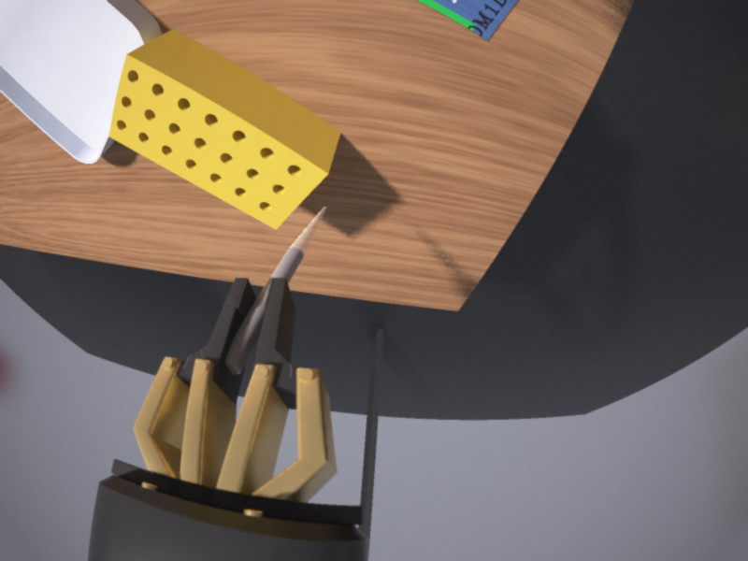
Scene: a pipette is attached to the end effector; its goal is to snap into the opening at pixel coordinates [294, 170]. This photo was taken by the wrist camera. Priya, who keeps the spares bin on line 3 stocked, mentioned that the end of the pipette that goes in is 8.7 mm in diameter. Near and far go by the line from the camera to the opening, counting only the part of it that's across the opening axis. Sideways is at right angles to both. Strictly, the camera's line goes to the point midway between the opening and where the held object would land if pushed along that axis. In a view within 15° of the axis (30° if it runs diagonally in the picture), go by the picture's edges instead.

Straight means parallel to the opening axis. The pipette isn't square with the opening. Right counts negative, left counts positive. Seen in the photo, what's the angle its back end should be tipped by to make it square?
-12°
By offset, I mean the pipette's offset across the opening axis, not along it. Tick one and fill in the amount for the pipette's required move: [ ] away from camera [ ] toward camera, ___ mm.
Toward camera, 8.8 mm
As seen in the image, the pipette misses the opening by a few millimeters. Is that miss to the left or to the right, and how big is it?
To the right, 26.0 mm
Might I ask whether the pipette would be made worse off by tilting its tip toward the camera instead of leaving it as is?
No
